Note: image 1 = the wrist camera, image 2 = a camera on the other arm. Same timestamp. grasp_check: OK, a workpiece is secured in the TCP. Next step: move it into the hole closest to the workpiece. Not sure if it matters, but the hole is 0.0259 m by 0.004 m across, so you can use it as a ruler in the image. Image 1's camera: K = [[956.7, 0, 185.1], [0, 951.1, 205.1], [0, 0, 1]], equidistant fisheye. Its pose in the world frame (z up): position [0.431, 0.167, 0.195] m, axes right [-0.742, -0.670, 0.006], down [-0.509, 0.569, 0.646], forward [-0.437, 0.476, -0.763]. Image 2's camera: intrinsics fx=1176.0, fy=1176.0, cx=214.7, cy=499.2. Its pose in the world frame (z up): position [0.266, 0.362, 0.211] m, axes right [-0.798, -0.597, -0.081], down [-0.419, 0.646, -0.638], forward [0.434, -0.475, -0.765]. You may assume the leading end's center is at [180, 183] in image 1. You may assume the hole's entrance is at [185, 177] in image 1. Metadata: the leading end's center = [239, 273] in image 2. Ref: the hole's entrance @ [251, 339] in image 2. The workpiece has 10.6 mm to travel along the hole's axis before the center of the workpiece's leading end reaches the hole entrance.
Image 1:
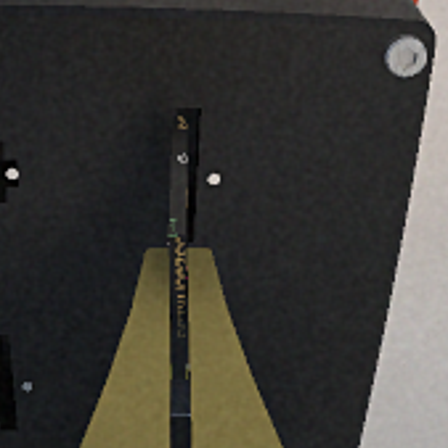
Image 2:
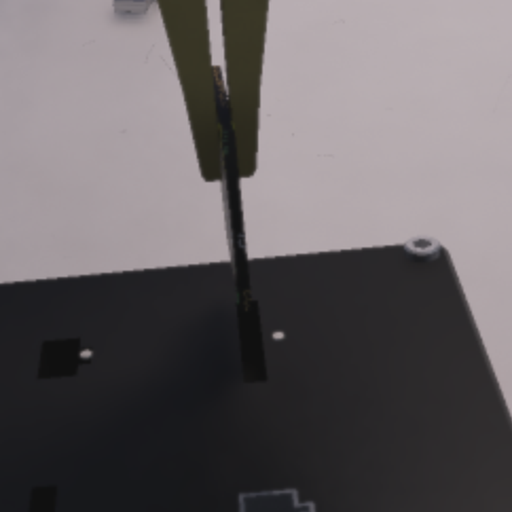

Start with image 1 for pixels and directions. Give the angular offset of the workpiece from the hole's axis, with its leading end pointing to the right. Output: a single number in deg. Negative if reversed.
1.1

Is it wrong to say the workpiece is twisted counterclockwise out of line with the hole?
No

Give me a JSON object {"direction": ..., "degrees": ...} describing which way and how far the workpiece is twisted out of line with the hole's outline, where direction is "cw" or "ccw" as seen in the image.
{"direction": "ccw", "degrees": 2.6}

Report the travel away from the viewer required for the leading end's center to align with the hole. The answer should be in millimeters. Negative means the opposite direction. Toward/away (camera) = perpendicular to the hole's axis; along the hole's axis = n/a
4.9

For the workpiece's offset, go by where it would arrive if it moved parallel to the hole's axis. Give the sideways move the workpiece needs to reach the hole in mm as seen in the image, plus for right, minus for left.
+0.8 mm

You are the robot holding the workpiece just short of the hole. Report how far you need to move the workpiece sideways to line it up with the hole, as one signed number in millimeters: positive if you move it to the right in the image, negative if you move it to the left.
+0.8 mm

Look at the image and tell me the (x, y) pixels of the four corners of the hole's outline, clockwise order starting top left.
[176, 107], [201, 108], [194, 242], [171, 241]

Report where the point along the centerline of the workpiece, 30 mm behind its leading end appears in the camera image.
[178, 302]

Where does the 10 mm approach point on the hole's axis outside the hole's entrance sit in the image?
[186, 208]

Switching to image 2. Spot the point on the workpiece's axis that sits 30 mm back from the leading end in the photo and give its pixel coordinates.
[221, 108]

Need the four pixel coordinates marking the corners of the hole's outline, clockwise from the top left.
[236, 302], [257, 300], [267, 381], [243, 383]

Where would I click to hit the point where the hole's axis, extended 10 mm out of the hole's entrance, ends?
[247, 290]

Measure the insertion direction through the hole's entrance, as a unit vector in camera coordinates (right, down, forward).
[0.09, 0.75, 0.65]

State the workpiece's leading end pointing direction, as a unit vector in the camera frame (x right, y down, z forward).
[0.11, 0.73, 0.67]

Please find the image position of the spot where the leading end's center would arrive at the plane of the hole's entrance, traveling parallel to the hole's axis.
[243, 325]

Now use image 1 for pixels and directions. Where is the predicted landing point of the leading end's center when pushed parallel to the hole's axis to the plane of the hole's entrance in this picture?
[180, 151]
